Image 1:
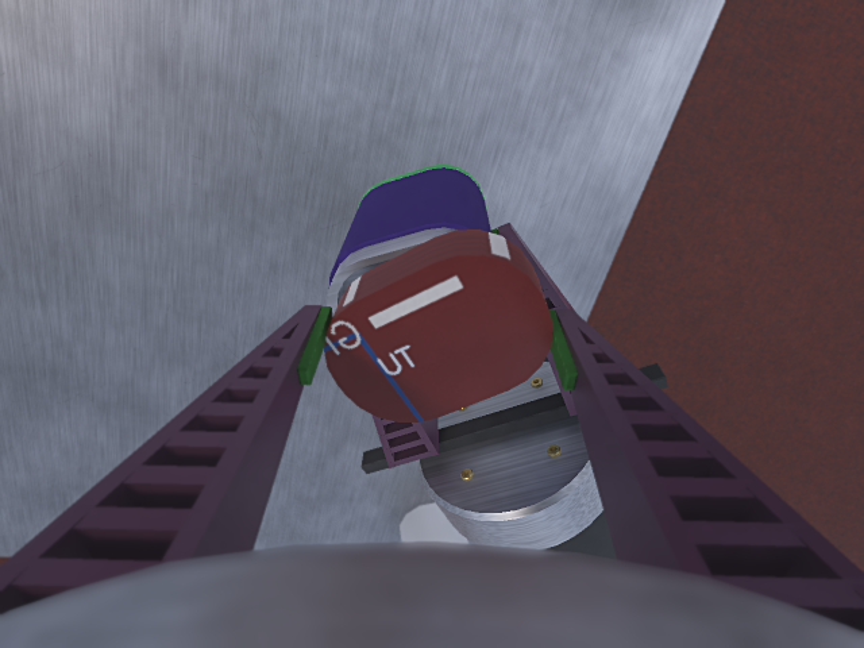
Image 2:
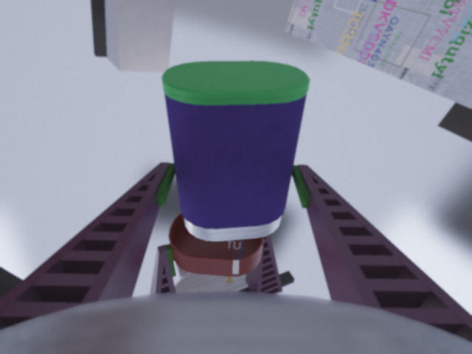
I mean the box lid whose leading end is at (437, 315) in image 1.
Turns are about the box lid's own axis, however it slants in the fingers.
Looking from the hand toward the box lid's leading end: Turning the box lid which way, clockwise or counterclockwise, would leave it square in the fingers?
clockwise
